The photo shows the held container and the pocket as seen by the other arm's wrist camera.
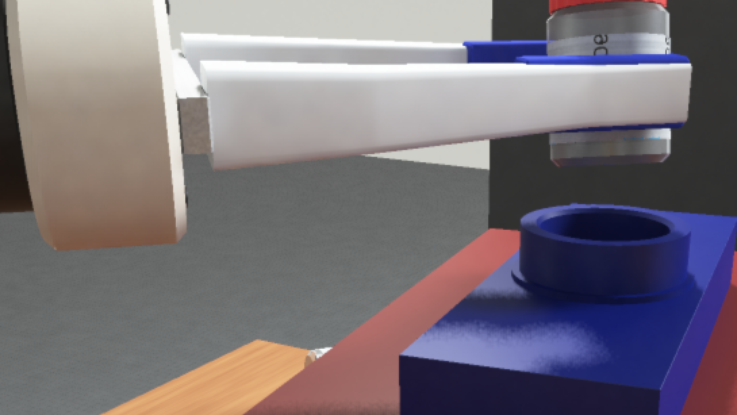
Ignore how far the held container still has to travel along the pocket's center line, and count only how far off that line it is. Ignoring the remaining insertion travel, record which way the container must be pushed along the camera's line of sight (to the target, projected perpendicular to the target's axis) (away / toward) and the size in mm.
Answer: Toward, 2.9 mm

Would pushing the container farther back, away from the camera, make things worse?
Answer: Yes

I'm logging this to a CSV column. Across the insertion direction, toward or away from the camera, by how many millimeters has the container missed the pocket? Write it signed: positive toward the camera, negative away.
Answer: -2.9

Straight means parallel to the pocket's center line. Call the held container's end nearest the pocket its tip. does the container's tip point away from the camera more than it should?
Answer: no

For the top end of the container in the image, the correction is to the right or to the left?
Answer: right

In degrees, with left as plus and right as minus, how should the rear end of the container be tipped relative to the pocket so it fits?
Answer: -5°
